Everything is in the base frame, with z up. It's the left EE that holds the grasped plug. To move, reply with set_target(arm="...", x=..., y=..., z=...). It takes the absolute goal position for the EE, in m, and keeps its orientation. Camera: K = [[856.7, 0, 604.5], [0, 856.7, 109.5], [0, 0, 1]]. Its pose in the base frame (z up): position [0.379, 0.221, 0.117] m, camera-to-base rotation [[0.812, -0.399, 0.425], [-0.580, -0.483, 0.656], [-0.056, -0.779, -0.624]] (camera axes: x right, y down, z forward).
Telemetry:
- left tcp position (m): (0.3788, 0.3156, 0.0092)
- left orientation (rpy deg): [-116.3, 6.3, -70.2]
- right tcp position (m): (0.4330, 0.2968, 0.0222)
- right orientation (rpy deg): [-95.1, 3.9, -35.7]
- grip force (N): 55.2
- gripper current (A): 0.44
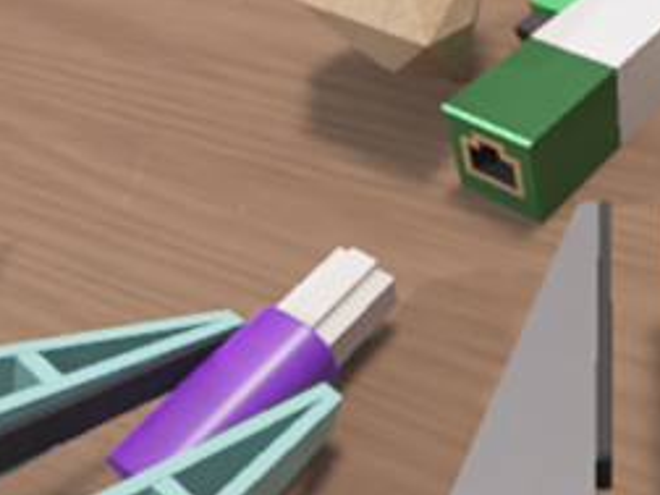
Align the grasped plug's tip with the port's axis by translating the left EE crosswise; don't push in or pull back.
set_target(arm="left", x=0.3791, y=0.3148, z=0.0103)
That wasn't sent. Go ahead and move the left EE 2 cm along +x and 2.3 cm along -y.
set_target(arm="left", x=0.3988, y=0.2926, z=0.0092)
